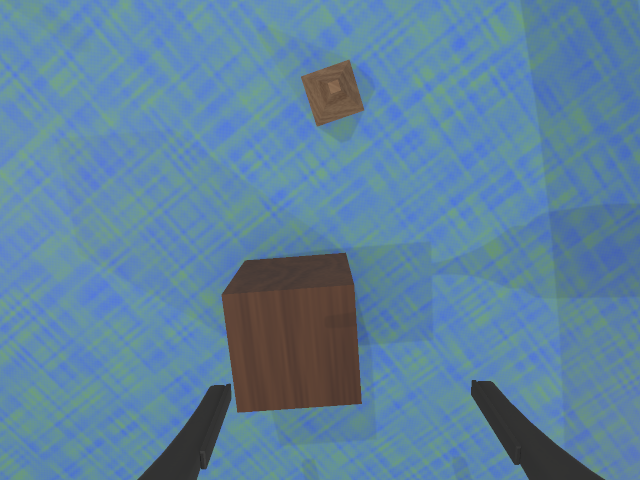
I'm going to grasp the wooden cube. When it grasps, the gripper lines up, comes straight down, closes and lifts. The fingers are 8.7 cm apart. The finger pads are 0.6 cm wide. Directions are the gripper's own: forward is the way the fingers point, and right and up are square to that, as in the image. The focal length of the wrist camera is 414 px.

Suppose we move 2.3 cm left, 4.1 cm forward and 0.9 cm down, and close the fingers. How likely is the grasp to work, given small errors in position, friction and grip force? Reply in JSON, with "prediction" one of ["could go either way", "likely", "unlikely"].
{"prediction": "unlikely"}

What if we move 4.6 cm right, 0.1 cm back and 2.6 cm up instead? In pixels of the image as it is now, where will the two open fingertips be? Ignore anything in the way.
(359, 322) and (609, 318)
